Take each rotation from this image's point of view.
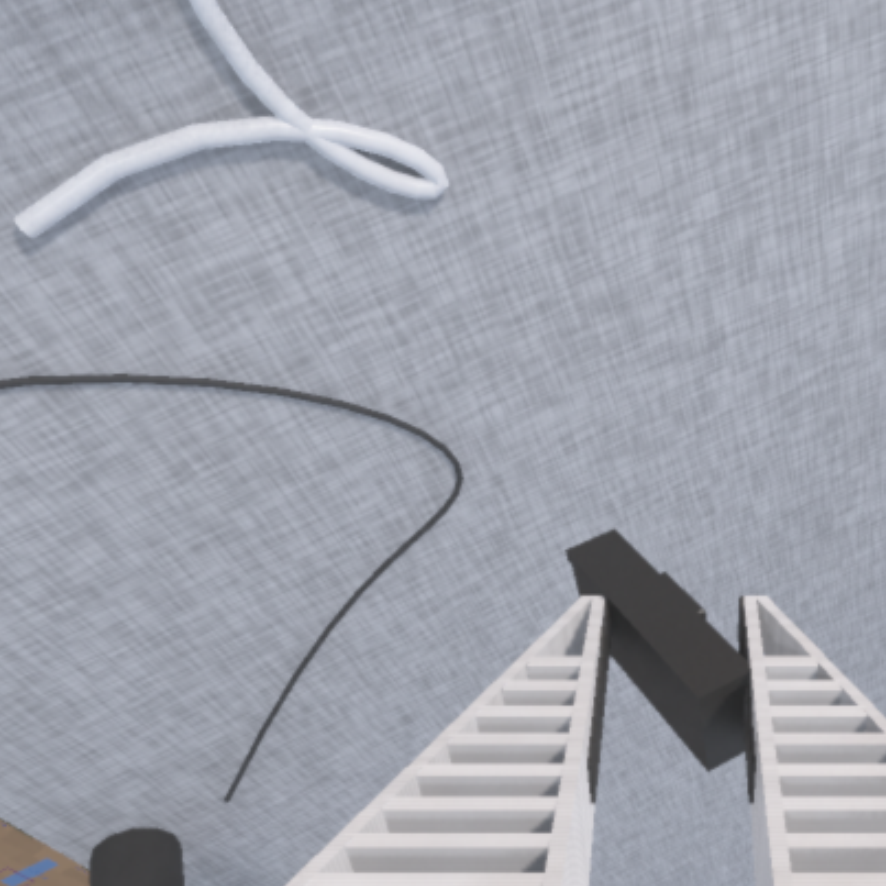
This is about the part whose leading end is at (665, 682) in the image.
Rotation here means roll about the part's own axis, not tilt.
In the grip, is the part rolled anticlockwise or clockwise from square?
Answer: Anticlockwise
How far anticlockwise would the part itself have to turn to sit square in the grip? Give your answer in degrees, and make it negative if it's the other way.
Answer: -31
